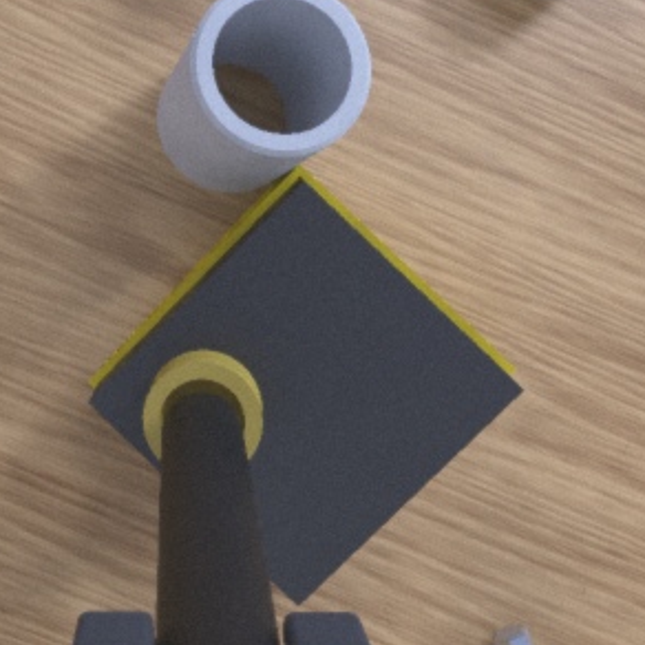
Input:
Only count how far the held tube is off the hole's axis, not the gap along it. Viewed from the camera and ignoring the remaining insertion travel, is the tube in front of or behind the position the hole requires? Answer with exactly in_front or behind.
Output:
behind

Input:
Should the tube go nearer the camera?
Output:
Yes

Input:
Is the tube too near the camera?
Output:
No

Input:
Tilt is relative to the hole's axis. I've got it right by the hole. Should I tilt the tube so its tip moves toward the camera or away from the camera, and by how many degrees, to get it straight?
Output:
Tip away from the camera, 3°

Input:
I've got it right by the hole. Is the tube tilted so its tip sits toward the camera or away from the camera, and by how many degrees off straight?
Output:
Tip toward the camera, 3°

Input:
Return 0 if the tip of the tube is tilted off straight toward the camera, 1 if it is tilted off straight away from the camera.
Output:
0

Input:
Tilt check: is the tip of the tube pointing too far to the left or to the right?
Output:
left

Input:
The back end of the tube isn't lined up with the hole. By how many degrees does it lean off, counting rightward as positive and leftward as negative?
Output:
+4°
